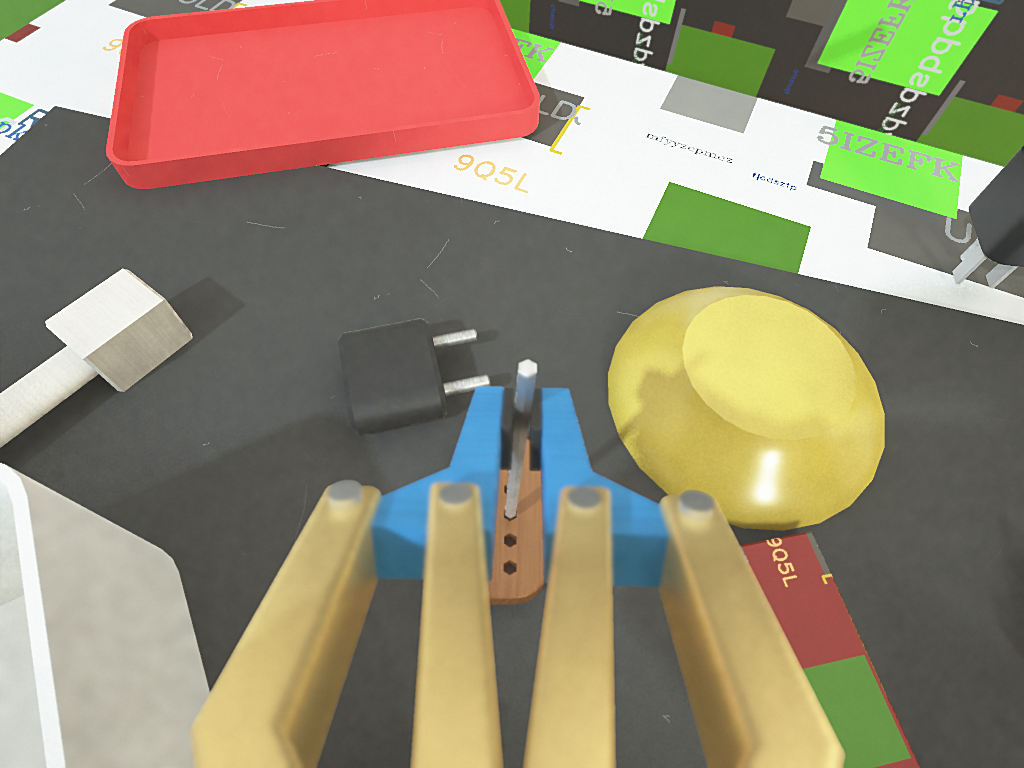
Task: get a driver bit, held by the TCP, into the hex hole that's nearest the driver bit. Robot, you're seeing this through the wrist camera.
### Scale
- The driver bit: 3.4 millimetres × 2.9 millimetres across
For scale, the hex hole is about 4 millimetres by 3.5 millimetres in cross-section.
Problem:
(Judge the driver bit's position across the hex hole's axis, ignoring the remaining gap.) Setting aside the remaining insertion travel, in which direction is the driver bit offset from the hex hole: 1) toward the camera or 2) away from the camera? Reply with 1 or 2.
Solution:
1
